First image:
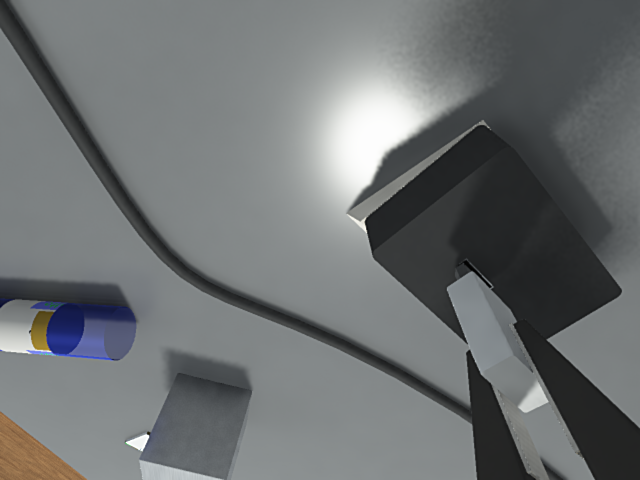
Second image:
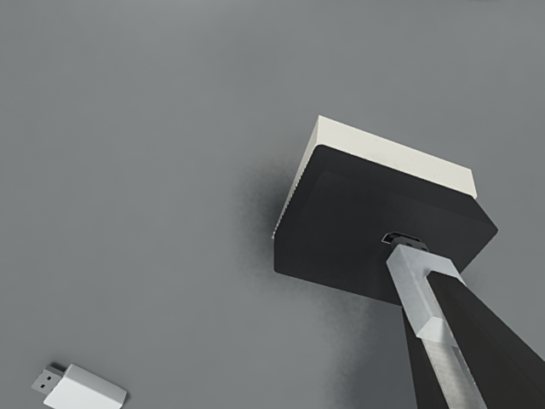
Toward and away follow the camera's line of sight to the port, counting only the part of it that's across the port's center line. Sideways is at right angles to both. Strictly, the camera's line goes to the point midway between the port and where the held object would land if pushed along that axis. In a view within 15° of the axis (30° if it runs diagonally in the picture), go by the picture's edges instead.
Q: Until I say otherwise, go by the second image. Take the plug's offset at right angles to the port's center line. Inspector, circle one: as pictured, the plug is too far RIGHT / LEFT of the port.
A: Right

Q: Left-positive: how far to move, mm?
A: 1.6 mm
